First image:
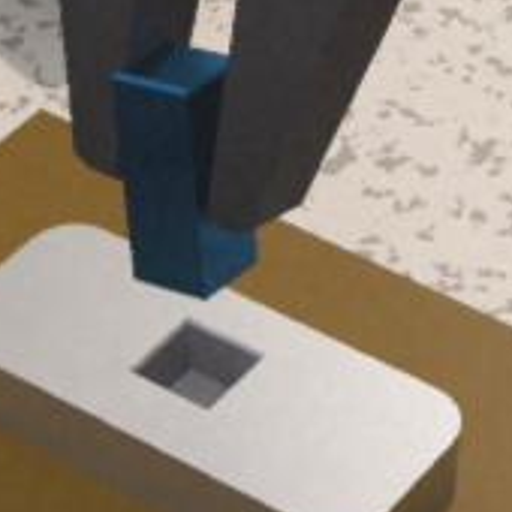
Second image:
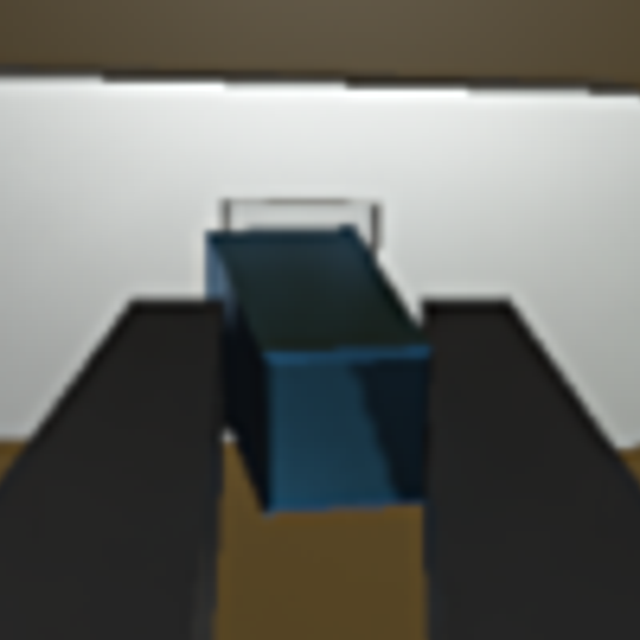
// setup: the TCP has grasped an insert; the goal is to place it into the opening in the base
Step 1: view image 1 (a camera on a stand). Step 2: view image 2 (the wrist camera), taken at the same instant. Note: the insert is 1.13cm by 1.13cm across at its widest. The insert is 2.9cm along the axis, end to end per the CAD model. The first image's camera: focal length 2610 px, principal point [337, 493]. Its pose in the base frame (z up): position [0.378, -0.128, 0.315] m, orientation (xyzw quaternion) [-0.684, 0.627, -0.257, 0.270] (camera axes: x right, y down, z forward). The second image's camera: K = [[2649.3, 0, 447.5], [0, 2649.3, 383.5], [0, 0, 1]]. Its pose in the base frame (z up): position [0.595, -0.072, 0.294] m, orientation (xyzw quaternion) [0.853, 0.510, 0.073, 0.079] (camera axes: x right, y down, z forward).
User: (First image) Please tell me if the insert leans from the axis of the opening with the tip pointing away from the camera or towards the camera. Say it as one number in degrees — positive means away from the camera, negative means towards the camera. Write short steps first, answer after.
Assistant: Tip at [196, 274]
20 mm back along its center line: [182, 131]
If it were straight, that would be at [192, 150]
The difference has a component of 22.7 px away from the camera
At about 5.16 px/mm, that's 22.7 / 5.16 = 4.4 mm
Its tail end leans asin(4.4 / 20) = 13° that way, so its tip points towards the camera
So: -13
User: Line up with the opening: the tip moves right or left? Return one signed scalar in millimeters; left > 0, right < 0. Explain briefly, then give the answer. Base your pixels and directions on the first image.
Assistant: Tip at [196, 274], opening at [197, 362]
Gap along the axis ≈ 17.2 mm
Pushed straight in, it lands at [199, 372]
Its miss has a component of 1.7 px right
Scale that way ≈ 7.6 px/mm
Offset = 1.7 / 7.6 = 0.2 mm
So: 0.2
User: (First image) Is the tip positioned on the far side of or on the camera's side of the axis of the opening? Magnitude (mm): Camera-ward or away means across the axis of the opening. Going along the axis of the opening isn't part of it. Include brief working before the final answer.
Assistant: Tip at [196, 274], opening at [197, 362]
Gap along the axis ≈ 17.2 mm
Pushed straight in, it lands at [199, 372]
Its miss has a component of 10.3 px towards the camera
Scale that way ≈ 5.23 px/mm
Offset = 10.3 / 5.23 = 2.0 mm
So: camera's side, 2.0 mm
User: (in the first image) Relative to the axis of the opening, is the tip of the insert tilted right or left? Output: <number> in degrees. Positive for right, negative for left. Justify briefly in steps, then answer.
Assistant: Tip at [196, 274]
20 mm back along its center line: [182, 131]
If it were straight, that would be at [192, 150]
The difference has a component of 9.2 px left
At about 8.22 px/mm, that's 9.2 / 8.22 = 1.1 mm
Its tail end leans asin(1.1 / 20) = 3° that way, so its tip points right
So: 3
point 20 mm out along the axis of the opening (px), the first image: [193, 247]
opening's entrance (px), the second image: [299, 277]
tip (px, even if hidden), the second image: [278, 296]
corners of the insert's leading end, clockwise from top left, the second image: [212, 235], [345, 230], [343, 356], [212, 362]
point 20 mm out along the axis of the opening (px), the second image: [296, 322]
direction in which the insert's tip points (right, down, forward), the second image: [-0.22, -0.34, 0.91]
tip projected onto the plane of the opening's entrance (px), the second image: [282, 260]
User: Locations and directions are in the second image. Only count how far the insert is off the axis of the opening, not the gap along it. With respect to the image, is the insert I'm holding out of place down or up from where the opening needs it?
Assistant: up
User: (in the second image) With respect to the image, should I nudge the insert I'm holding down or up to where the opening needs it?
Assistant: down
